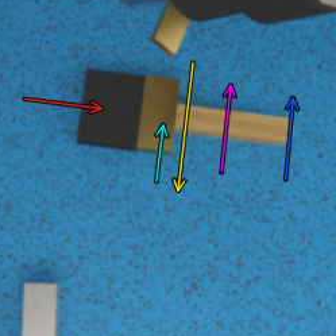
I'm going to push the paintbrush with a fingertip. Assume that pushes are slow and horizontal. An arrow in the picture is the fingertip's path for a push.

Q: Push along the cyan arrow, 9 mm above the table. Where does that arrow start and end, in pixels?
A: From (156, 181) to (163, 125)

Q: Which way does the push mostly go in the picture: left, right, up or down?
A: up

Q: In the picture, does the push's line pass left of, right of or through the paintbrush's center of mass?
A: Through it

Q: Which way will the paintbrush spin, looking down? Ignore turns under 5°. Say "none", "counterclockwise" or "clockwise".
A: none
